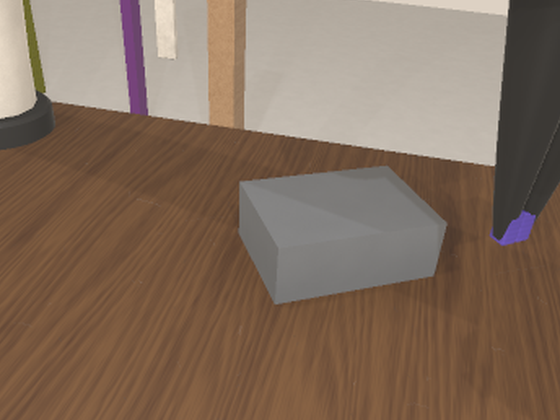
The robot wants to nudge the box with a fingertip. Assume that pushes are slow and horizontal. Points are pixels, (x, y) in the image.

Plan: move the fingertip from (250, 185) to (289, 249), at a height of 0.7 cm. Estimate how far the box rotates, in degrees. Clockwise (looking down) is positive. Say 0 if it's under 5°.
-27
